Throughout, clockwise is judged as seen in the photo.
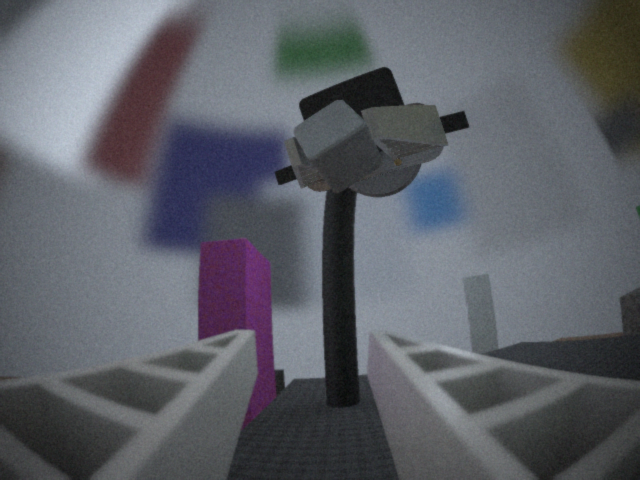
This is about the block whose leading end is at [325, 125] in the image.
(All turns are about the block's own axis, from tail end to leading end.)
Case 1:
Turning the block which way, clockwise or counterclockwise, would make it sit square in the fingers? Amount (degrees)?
22 deg clockwise
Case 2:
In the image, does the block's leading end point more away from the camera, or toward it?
toward
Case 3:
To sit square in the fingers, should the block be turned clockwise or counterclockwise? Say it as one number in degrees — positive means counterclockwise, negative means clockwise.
-22
